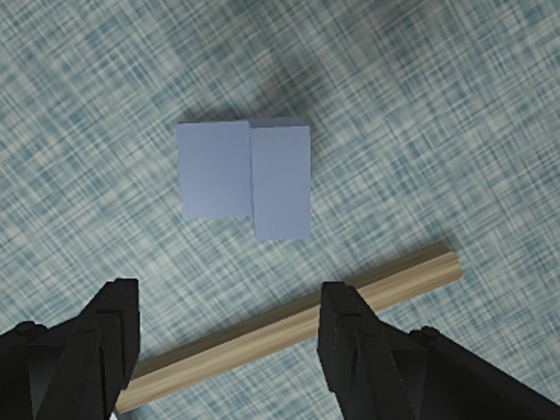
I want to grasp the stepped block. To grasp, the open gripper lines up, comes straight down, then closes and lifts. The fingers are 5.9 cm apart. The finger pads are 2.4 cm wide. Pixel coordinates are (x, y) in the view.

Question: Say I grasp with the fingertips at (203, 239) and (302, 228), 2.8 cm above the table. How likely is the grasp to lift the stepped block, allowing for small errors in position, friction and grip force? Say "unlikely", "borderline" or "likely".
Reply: borderline
